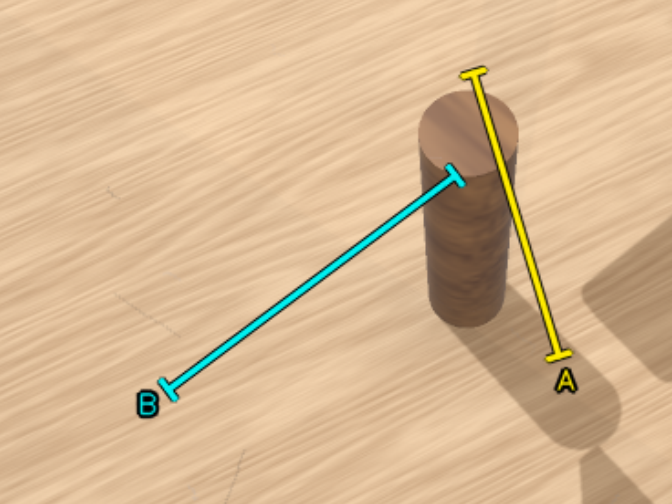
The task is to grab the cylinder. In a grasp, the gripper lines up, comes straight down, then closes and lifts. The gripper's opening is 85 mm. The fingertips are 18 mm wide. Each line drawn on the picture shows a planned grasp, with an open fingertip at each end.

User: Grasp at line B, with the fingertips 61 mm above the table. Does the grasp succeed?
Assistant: No
